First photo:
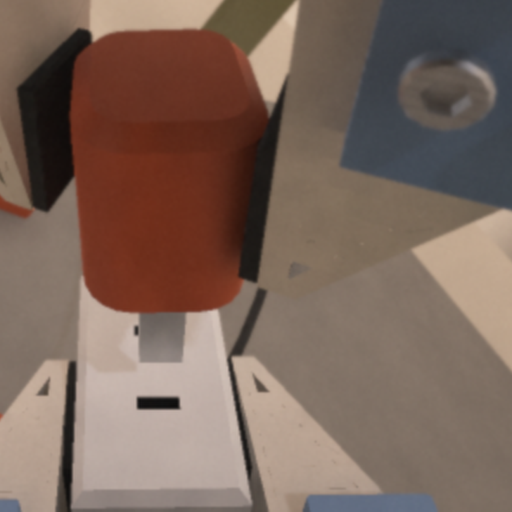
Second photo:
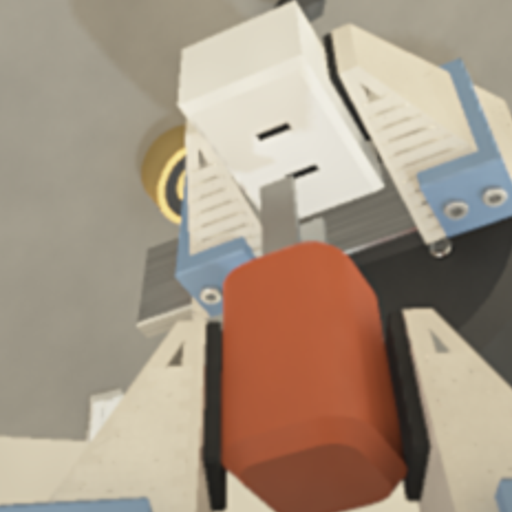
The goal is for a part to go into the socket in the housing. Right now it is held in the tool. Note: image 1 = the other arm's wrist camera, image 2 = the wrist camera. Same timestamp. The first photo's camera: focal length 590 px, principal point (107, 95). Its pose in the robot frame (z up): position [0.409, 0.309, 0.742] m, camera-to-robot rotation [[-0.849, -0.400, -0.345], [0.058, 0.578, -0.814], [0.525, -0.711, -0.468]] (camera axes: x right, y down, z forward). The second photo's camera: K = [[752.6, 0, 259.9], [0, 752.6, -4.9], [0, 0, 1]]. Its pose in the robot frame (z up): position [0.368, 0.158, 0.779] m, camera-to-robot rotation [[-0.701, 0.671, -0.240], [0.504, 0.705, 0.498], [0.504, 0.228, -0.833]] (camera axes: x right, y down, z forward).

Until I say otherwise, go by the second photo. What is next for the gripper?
It's lined up and straight, so slide it straight in.

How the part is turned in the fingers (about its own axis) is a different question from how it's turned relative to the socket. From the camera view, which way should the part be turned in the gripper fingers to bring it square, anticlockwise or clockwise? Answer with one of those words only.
clockwise
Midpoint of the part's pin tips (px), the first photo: (157, 320)
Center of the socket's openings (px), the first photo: (155, 364)
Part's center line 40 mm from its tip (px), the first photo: (164, 114)
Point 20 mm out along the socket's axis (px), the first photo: (158, 290)
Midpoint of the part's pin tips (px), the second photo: (292, 203)
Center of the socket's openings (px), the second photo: (288, 152)
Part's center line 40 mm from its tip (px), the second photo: (312, 434)
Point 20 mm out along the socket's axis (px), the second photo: (295, 238)
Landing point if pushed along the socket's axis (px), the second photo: (288, 152)
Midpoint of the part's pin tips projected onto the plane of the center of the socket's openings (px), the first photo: (155, 364)
